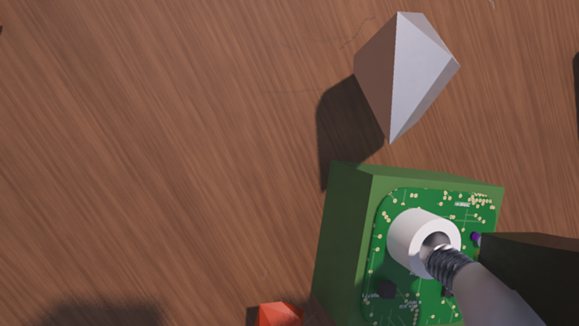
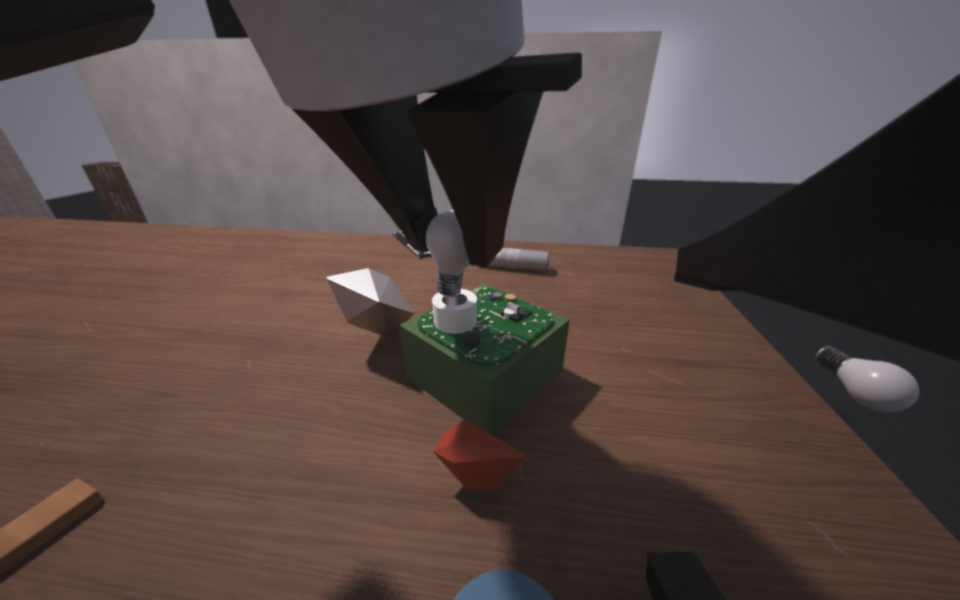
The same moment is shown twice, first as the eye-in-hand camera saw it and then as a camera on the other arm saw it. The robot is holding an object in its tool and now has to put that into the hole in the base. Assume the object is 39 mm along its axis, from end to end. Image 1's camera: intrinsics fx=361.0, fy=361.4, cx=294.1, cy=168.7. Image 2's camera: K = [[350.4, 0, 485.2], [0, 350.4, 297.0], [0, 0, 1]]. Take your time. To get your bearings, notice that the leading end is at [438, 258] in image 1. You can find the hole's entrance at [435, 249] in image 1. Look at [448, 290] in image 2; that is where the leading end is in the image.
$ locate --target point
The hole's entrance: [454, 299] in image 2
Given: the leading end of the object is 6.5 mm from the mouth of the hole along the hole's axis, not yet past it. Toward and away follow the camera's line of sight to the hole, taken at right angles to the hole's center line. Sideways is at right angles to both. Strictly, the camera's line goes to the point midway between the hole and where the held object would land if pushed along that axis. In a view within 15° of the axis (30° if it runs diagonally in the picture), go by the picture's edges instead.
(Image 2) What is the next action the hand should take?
Swing the object's back end 8 degrees left and 3 degrees to the far side, pivoting on its leading end. Move the object 2.6 mm right and 3.2 mm to the far side. Then push it straight in.
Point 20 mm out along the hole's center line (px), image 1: [483, 275]
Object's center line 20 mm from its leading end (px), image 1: [491, 297]
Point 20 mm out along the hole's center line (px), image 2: [452, 261]
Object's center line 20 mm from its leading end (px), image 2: [452, 252]
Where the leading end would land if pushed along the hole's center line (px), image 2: [449, 302]
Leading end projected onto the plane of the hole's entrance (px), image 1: [425, 251]
